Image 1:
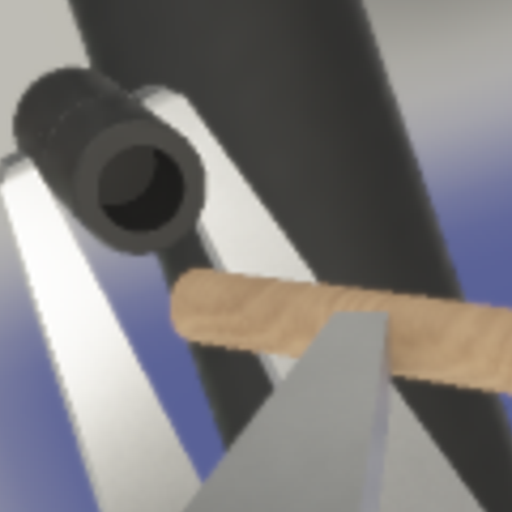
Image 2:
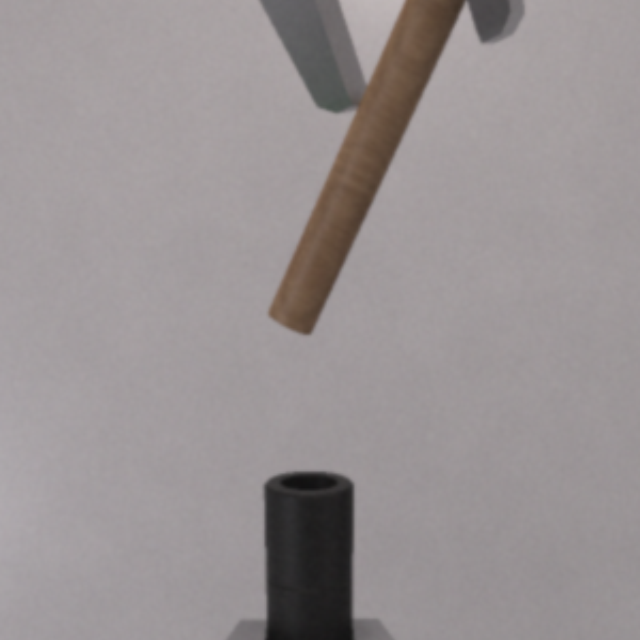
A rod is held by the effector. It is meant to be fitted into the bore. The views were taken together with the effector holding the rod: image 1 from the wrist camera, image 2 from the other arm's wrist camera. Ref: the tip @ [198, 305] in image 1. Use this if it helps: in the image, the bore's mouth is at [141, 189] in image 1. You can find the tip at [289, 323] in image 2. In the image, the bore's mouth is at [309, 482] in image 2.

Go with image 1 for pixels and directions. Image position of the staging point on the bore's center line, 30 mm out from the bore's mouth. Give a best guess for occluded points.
[226, 266]
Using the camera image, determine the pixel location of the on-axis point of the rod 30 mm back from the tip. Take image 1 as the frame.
[461, 344]
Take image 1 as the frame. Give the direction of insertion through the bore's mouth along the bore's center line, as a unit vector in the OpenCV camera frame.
[-0.37, -0.31, 0.88]
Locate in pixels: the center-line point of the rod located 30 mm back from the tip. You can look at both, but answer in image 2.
[403, 72]
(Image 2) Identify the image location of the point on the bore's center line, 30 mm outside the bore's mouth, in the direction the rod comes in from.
[307, 245]
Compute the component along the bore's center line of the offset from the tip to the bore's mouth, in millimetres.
21.4 mm
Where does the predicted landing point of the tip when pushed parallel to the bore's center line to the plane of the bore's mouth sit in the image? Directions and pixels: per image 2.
[291, 492]
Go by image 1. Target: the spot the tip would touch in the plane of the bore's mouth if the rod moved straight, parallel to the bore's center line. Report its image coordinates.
[141, 246]
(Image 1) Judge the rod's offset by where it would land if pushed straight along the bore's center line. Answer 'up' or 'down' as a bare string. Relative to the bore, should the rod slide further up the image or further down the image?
up
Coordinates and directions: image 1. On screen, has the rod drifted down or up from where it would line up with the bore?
Down
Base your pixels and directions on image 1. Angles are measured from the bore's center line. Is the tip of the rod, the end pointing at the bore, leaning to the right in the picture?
No
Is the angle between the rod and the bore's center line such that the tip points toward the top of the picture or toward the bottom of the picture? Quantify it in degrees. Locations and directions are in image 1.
down, 5°
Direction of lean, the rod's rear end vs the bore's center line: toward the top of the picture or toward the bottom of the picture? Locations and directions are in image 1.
up
